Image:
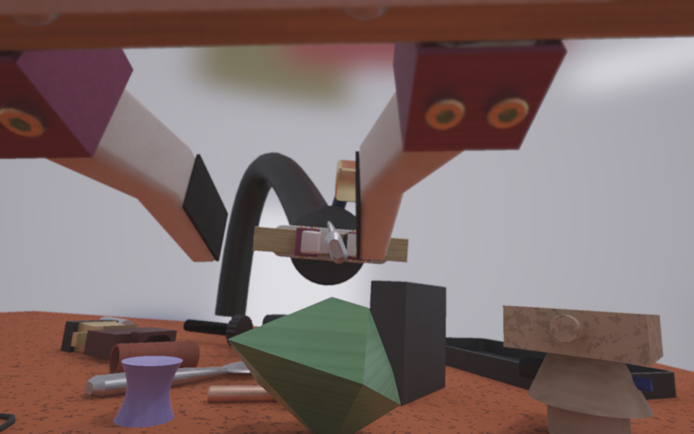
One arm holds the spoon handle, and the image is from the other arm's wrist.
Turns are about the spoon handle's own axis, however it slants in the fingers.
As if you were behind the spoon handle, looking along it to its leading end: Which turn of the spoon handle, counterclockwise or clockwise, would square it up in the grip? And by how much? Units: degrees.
counterclockwise, 27°

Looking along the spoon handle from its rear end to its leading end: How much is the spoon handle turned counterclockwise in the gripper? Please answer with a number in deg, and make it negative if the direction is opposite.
-27

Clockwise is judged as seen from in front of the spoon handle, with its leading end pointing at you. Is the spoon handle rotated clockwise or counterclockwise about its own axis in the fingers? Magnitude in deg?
counterclockwise, 27°

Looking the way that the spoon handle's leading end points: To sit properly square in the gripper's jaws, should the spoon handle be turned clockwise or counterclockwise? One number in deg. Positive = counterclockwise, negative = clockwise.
27
